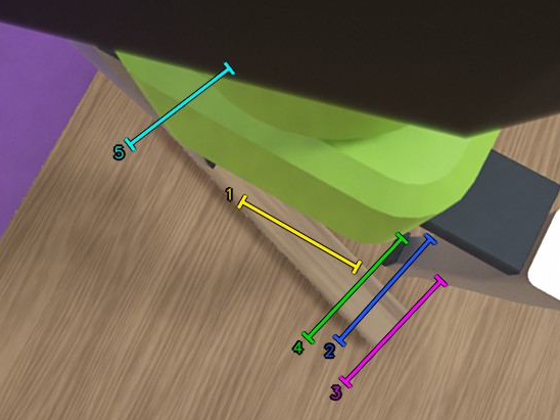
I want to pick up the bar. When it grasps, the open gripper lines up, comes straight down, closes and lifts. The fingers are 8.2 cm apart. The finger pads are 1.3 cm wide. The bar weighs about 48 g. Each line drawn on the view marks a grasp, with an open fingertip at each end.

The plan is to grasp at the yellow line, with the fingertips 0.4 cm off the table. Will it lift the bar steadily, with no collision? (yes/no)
no
